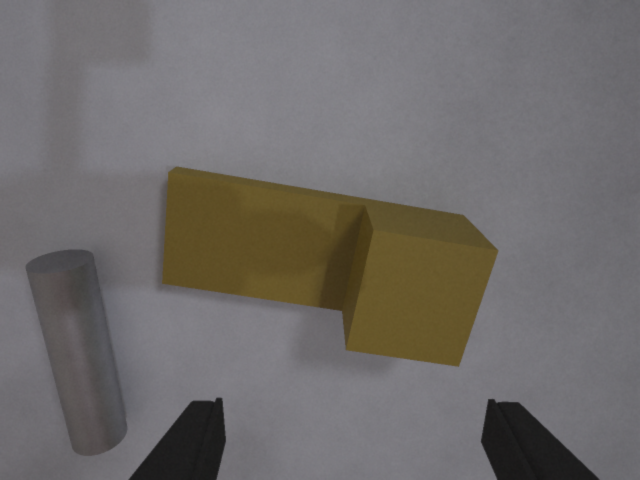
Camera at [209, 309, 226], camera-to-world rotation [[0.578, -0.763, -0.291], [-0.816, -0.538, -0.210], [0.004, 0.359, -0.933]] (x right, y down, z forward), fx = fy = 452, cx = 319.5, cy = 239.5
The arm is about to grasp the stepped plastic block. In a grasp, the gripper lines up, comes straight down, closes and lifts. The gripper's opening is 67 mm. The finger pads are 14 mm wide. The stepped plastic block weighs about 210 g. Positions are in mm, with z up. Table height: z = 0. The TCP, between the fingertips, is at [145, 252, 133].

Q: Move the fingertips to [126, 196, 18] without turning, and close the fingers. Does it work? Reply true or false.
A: false

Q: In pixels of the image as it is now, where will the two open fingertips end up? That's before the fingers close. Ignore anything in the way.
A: [338, 332] and [464, 333]

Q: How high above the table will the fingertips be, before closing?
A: 18 mm

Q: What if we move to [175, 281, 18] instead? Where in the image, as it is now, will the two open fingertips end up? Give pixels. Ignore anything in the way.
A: [253, 167] and [398, 168]

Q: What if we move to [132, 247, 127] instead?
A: [221, 442] and [460, 443]

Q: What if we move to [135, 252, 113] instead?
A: [220, 392] and [439, 393]

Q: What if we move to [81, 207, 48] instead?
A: [268, 418] and [403, 419]
